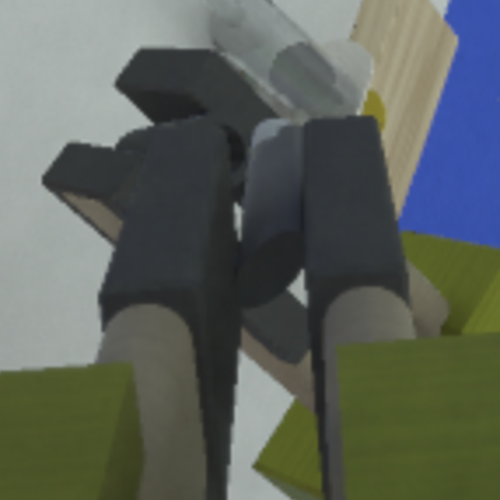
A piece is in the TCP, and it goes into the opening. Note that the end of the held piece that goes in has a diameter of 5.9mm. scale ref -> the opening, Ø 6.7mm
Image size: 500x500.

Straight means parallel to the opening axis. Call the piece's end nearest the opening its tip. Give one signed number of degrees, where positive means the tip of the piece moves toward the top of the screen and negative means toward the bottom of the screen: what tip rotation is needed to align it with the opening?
-16
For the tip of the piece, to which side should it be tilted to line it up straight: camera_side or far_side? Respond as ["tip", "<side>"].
["tip", "camera_side"]
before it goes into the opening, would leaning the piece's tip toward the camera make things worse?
no
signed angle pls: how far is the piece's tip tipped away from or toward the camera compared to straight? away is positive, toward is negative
+29°
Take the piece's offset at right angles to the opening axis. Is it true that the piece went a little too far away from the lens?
Yes
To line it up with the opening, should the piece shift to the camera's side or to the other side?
the camera's side
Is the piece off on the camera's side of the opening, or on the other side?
the other side
